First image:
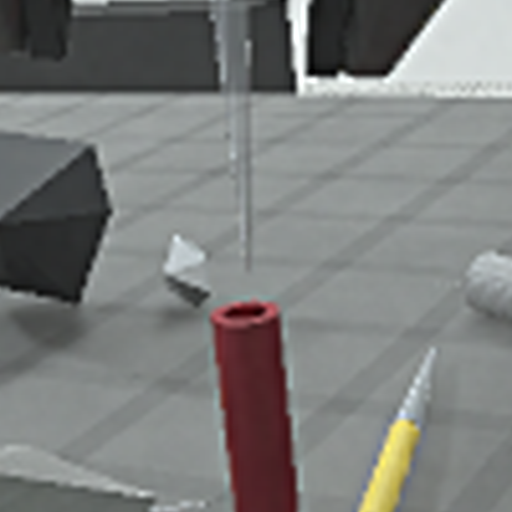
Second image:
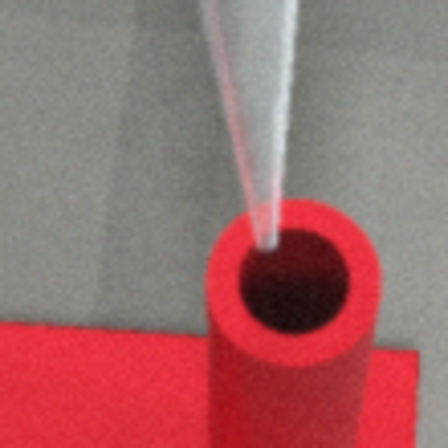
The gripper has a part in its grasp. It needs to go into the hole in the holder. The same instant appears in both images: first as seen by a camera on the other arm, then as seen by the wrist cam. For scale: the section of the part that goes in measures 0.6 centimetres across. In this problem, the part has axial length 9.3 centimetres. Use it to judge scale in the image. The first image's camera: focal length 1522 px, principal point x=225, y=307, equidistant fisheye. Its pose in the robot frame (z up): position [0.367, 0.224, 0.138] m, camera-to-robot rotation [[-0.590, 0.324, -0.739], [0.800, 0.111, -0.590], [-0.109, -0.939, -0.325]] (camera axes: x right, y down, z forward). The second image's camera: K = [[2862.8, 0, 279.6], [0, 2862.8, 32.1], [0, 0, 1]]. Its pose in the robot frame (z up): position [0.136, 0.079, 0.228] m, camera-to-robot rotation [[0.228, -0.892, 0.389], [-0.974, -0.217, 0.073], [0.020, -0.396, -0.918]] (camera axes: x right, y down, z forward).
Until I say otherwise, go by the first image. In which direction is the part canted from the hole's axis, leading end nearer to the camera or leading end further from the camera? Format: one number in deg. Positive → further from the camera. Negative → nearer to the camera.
+1.2
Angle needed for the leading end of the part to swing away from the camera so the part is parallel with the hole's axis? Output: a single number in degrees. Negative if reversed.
-1.2
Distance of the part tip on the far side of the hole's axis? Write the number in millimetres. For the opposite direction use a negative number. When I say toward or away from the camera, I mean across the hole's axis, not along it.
-1.0
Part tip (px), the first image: x=250, y=273
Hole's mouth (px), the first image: x=244, y=312
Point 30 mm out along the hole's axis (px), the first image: x=223, y=124
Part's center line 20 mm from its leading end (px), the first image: x=241, y=146
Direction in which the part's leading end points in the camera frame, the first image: [0.08, 0.94, 0.35]
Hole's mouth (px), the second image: x=293, y=281
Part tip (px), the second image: x=266, y=241
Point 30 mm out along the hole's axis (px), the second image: x=307, y=99
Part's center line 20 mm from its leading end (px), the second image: x=257, y=115
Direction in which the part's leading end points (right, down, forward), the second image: [0.02, 0.40, 0.92]
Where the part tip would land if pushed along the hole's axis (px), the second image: x=264, y=276
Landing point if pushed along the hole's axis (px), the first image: x=254, y=313
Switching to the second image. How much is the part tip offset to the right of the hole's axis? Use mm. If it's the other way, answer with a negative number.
-1.8
